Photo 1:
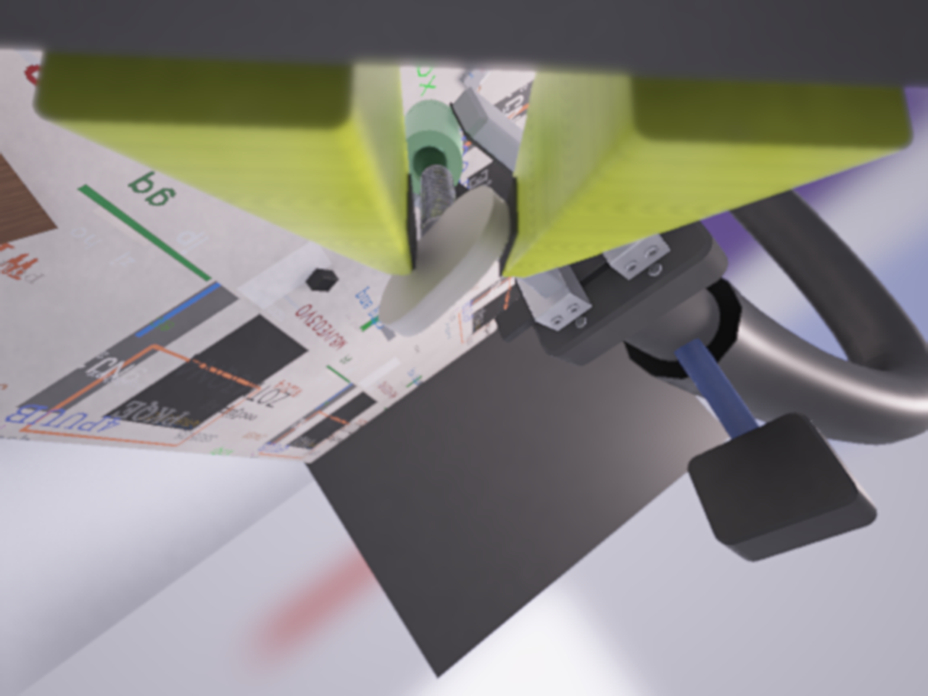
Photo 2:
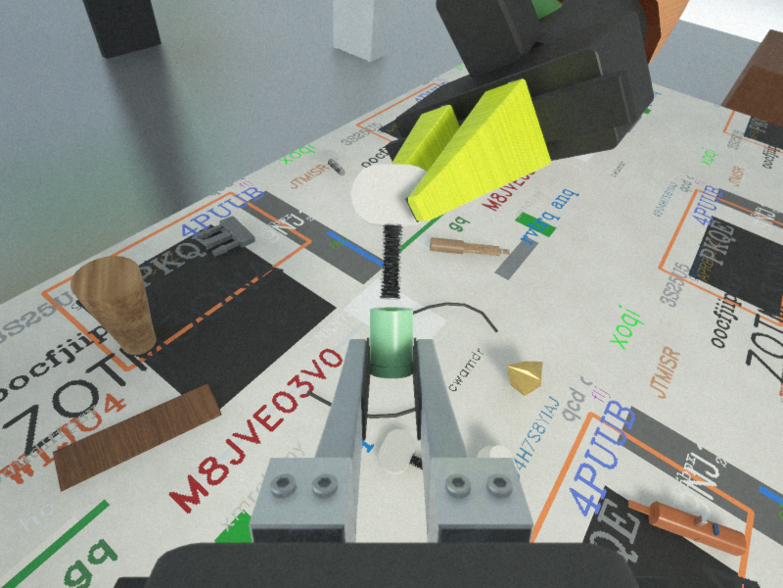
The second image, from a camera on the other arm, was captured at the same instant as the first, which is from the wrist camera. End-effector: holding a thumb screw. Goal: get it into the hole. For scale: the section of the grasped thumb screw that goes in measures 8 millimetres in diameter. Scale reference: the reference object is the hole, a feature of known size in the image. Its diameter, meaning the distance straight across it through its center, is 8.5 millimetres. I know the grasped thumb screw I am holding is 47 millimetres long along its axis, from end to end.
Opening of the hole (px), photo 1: (430, 165)
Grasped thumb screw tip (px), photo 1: (437, 181)
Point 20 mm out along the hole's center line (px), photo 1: (428, 203)
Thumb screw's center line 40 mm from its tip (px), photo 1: (441, 274)
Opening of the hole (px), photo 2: (391, 309)
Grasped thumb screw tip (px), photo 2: (390, 298)
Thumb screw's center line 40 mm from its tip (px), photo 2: (394, 186)
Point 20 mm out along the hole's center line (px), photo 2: (391, 254)
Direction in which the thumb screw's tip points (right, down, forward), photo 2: [-0.04, 1.00, 0.07]
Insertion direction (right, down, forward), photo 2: [0.00, 1.00, 0.07]
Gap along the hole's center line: 0.0041 m
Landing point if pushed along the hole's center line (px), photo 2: (390, 309)
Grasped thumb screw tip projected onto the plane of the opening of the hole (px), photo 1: (437, 174)
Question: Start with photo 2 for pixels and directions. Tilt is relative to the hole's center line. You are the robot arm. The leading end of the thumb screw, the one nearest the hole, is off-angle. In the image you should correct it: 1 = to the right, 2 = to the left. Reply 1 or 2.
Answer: 1
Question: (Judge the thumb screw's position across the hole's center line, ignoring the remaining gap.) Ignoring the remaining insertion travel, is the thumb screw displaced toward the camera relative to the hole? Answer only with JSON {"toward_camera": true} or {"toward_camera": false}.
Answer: {"toward_camera": true}
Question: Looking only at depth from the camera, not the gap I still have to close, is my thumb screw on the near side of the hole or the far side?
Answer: It's on the near side.
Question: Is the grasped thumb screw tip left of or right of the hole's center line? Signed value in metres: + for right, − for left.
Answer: -0.0005
